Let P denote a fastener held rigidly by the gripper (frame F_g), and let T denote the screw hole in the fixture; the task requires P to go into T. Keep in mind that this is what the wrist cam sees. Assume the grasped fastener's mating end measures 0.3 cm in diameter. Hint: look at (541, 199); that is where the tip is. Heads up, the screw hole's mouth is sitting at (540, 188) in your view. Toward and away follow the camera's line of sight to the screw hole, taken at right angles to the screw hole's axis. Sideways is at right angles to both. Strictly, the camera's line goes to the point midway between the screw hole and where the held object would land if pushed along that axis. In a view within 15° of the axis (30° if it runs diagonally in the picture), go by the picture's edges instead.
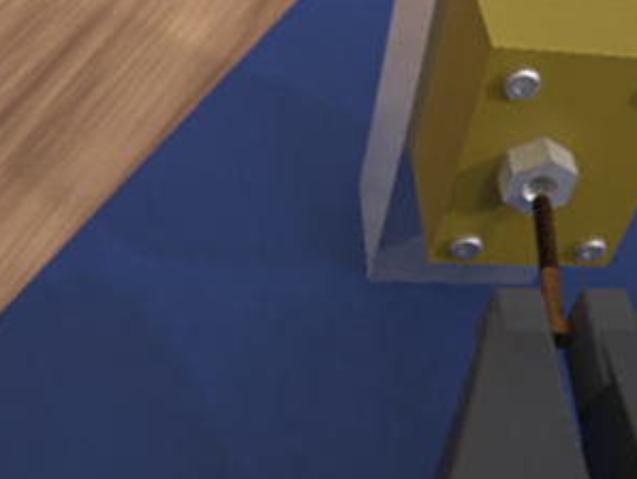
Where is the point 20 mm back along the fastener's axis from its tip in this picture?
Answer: (553, 318)
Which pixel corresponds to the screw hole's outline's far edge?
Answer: (543, 197)
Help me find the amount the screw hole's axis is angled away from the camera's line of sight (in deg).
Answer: 49°
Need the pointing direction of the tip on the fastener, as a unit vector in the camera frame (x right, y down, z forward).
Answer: [0.13, -0.79, 0.60]
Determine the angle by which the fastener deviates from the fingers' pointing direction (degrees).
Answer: 10°
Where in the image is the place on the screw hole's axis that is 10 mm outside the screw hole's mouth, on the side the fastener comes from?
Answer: (554, 239)
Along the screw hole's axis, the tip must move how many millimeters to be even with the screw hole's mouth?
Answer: 1.5 mm
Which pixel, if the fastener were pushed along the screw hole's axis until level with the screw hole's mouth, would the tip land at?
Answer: (538, 191)
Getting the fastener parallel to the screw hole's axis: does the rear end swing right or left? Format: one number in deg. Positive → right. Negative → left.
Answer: 7
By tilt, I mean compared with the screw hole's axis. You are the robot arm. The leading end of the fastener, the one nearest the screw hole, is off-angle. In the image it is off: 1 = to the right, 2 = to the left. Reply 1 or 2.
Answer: 1
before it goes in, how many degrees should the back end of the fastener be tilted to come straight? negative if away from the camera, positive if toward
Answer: +6°
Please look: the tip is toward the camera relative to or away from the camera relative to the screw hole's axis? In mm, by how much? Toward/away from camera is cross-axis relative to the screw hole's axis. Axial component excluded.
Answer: away, 0.6 mm
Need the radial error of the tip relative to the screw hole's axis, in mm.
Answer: 0.7 mm
